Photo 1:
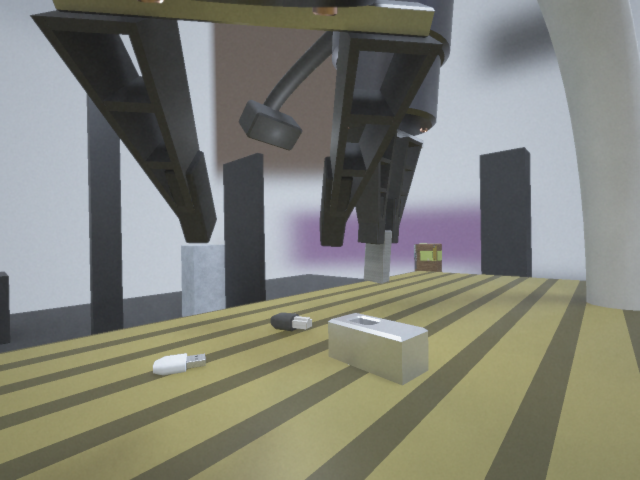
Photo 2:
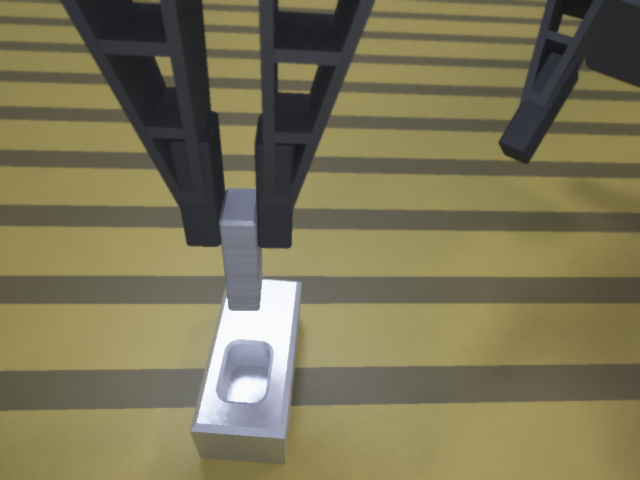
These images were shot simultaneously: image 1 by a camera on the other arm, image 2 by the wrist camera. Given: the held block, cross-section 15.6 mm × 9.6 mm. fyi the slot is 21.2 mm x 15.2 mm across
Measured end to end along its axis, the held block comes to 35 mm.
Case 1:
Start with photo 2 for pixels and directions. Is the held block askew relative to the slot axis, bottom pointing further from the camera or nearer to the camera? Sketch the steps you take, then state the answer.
If it were straight, the held block would be seen about 37° from end-on
It's seen about 42° from end-on
Its top leans 42 - 37 = 5° further from the camera, so its bottom points nearer to the camera
Answer: nearer

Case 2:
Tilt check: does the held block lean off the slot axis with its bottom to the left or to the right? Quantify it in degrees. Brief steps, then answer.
Bottom at (246, 293)
30 mm back along its center line: (241, 219)
If it were straight, that would be at (239, 226)
The difference has a component of 2.8 px to the right
At about 3.79 px/mm, that's 2.8 / 3.79 = 0.7 mm
Its top leans asin(0.7 / 30) = 1° that way, so its bottom points to the left
Answer: left, 1°

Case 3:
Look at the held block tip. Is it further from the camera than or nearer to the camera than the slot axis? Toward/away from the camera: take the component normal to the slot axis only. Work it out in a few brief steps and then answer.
Photo 2: bottom at (246, 293), slot at (245, 370)
Photo 1: bottom at (376, 281), slot at (364, 320)
Let g be the gap along the axis, d the offset away from photo 2's camera, and s the offset to the right in photo 2
s ≈ 3.0 mm
In photo 2 it looks 22.9 mm out along the axis: 0.46 g + 0.89 d - 0.02 s = 22.9
In photo 1 it looks 26.2 mm out along the axis: 0.97 g - 0.11 d - 0.23 s = 26.2
Solving: g = 29.0 mm, d = 10.8 mm
Answer: further

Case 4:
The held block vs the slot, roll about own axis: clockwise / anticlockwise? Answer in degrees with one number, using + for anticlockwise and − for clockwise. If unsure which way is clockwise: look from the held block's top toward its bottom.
5

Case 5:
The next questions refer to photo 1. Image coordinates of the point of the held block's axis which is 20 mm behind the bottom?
(377, 252)

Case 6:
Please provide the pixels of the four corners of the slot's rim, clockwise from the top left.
(346, 319), (359, 315), (382, 321), (369, 325)

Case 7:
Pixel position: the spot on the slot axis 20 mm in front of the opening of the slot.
(363, 292)

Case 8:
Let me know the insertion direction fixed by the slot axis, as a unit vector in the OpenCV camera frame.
[0.02, 1.00, 0.00]

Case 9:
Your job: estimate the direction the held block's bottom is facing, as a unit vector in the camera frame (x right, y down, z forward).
[-0.04, 1.00, 0.07]

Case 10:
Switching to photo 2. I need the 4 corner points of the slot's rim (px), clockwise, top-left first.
(229, 341), (271, 344), (263, 401), (217, 398)

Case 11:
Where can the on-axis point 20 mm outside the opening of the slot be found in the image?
(241, 339)

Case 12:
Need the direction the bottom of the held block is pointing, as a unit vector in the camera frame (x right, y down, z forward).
[-0.06, 0.74, 0.67]

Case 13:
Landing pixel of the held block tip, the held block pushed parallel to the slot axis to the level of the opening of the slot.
(251, 341)

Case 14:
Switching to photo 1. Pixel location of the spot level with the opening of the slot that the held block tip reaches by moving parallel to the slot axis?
(376, 323)

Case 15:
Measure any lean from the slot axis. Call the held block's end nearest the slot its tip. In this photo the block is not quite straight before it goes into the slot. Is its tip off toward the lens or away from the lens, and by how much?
Away from the lens, 3°

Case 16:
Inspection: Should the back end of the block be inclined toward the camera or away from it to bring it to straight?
The back end should be inclined 3° away from the camera.
